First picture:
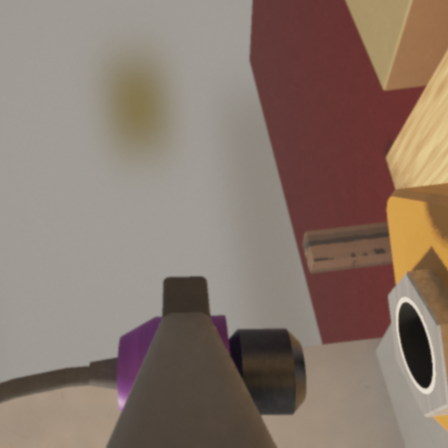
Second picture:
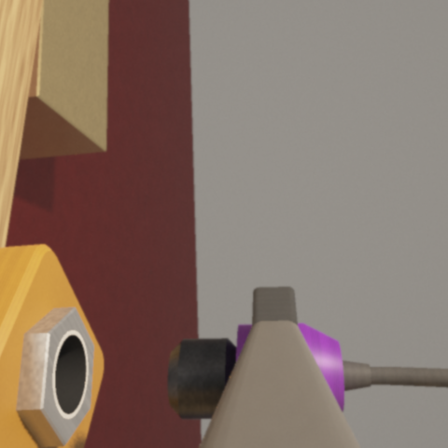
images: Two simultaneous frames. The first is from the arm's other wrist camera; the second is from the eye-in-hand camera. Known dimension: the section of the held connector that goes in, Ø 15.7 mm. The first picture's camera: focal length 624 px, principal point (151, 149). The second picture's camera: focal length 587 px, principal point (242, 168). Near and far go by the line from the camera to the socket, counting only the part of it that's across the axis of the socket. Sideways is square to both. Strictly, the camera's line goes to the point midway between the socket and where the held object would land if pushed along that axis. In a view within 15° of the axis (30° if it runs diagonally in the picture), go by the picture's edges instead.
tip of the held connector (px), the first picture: (300, 370)
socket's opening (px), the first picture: (414, 344)
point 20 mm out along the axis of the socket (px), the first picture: (313, 356)
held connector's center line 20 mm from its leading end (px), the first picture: (196, 372)
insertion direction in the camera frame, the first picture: [0.99, -0.12, -0.02]
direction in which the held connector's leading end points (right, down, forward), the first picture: [1.00, -0.03, -0.05]
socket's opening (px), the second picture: (71, 373)
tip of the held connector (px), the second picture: (172, 378)
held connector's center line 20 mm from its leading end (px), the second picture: (268, 376)
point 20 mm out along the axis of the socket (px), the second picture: (160, 369)
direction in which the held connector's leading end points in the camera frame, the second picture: [-1.00, 0.03, 0.05]
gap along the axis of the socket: 23.3 mm
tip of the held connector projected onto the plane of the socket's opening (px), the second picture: (65, 383)
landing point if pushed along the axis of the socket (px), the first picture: (422, 356)
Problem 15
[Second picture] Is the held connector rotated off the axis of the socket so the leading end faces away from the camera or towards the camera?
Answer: towards
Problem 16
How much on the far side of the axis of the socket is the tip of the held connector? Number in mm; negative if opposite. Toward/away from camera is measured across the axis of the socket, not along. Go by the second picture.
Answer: -2.9
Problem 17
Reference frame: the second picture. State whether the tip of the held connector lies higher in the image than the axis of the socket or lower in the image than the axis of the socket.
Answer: lower
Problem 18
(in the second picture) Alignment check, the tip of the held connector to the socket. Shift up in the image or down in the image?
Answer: up
